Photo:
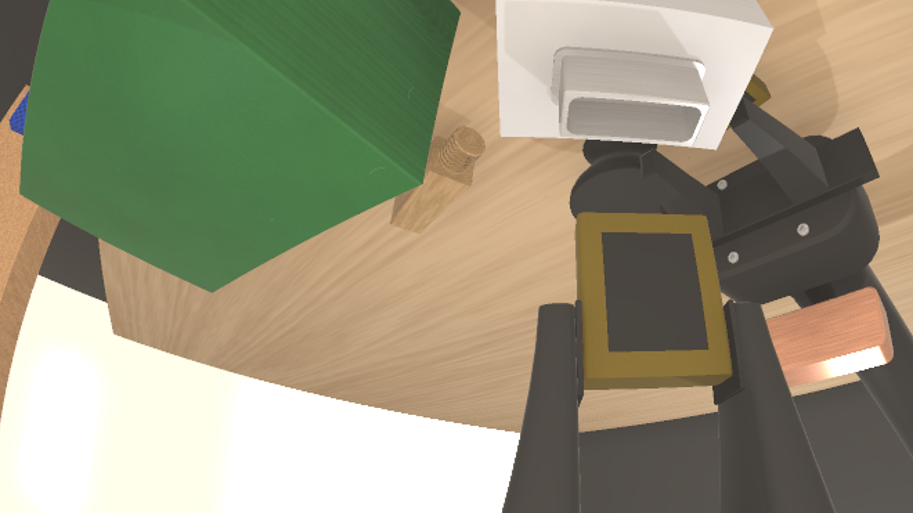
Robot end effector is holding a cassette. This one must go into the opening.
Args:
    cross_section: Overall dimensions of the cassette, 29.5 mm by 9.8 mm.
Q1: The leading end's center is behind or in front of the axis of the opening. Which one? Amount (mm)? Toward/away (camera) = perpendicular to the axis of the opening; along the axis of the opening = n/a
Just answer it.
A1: 8.0 mm behind
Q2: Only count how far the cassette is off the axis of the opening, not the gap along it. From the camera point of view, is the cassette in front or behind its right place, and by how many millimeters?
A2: Behind, 8.0 mm
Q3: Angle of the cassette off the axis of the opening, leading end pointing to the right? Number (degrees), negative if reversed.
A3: 0.0
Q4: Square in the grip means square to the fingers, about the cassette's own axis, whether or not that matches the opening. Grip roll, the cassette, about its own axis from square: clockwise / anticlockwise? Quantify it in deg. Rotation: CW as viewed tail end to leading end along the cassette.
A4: 0.0°
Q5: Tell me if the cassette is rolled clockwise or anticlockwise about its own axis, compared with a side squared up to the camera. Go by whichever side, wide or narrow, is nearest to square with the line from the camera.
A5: clockwise
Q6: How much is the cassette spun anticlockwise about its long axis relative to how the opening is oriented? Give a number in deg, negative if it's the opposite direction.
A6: +2.6
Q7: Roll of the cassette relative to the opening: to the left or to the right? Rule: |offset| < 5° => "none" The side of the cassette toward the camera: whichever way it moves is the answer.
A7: none
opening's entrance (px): [634, 120]
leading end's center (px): [640, 225]
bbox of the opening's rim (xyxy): [565, 96, 704, 143]
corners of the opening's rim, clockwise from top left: [569, 96], [704, 108], [689, 143], [565, 134]
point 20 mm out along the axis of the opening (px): [644, 184]
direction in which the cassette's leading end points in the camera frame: [0.00, -0.91, 0.42]
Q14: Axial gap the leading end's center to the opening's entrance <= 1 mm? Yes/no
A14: no
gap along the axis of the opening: 25.5 mm
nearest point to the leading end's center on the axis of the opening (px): [647, 204]
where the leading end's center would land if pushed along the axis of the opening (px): [629, 143]
